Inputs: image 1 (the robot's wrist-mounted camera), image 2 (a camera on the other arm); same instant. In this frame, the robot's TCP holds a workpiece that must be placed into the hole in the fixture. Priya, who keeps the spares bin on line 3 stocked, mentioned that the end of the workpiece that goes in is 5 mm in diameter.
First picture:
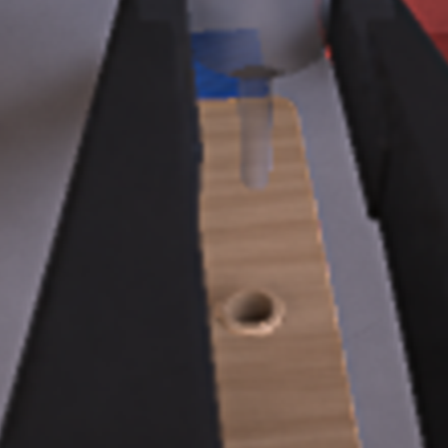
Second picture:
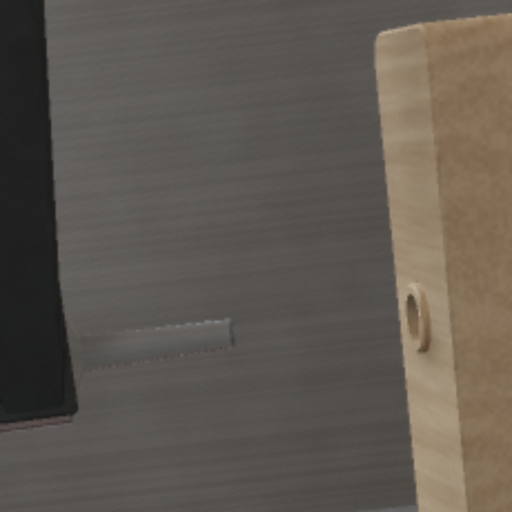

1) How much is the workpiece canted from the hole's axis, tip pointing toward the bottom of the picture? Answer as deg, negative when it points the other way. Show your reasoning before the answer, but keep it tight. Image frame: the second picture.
Tip at (231, 333)
10 mm back along its center line: (163, 342)
If it were straight, that would be at (163, 342)
The difference has a component of 0.0 px toward the top of the picture
At about 7.11 px/mm, that's 0.0 / 7.11 = 0.0 mm
Its tail end leans asin(0.0 / 10) = 0° that way
Final answer: 0
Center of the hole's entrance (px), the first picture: (250, 307)
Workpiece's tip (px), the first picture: (255, 180)
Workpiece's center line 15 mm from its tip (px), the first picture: (255, 95)
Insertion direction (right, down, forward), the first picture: [0.07, 0.85, 0.52]
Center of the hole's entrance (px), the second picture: (413, 318)
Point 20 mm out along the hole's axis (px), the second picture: (280, 337)
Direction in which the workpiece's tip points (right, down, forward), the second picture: [0.97, -0.17, 0.18]
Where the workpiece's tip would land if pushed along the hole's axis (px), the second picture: (411, 308)
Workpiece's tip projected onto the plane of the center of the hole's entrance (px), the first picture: (253, 314)
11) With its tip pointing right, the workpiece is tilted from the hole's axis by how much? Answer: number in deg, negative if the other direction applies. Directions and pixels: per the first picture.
0
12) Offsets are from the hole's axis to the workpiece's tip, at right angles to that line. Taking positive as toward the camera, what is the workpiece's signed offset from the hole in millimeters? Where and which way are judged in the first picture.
+1.4 mm
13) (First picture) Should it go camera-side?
No.
